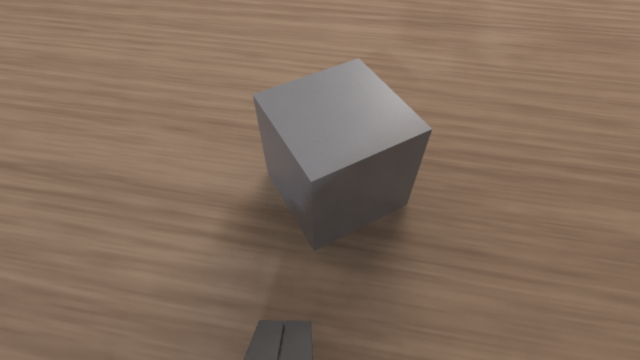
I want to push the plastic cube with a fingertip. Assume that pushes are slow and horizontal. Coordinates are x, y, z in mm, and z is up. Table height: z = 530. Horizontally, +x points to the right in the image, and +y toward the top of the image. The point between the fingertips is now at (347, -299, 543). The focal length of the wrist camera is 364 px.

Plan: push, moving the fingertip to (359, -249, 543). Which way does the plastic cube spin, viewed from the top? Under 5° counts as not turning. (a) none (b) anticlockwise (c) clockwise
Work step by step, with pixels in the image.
The push goes from (285, 355) to (327, 197).
In the image, it goes mostly up.
The center of mass is at (336, 154). Projected to the push's height, it's at (335, 166).
The push's line passes through the center of mass.
Pushing up, through the center of mass, slides it with almost no turn.
Answer: a
